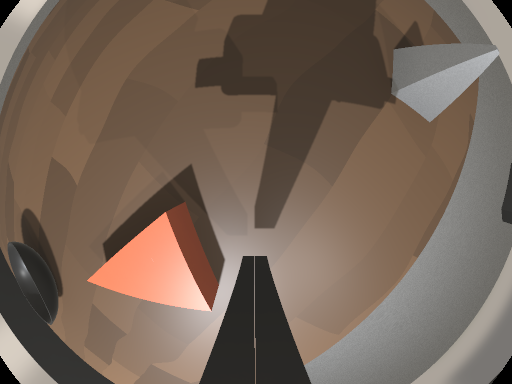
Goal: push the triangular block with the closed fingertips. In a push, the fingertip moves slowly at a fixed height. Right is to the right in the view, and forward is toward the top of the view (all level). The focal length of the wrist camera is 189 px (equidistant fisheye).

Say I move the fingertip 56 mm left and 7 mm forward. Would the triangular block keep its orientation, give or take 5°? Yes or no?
No

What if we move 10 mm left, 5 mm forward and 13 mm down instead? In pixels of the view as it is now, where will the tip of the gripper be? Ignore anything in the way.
(238, 248)
